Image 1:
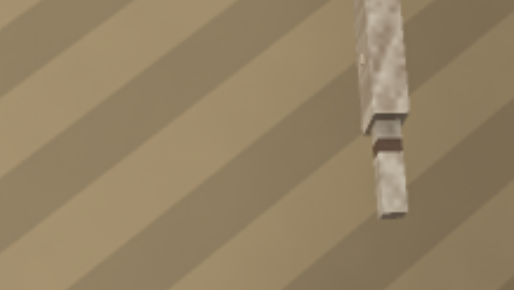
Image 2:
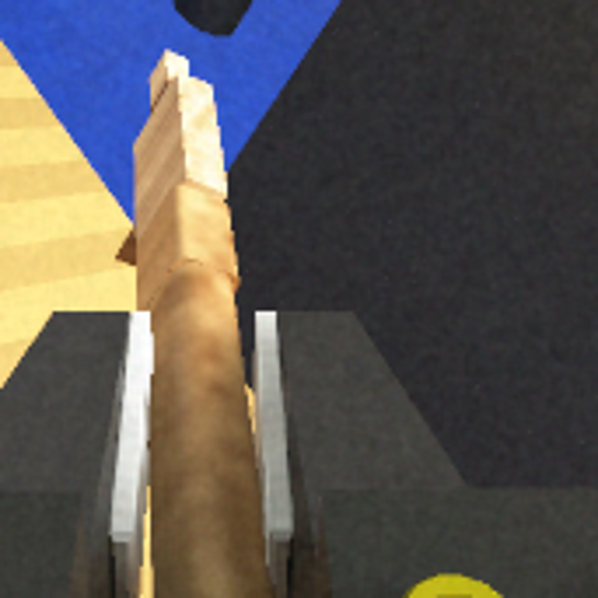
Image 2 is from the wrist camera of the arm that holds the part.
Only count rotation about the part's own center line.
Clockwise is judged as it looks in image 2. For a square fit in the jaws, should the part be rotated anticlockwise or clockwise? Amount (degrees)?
Anticlockwise, 28°
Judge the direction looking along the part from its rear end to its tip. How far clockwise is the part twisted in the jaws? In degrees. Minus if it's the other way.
+28
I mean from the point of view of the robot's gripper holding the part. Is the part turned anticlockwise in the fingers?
No
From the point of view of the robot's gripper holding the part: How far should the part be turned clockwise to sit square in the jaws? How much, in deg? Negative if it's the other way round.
-28
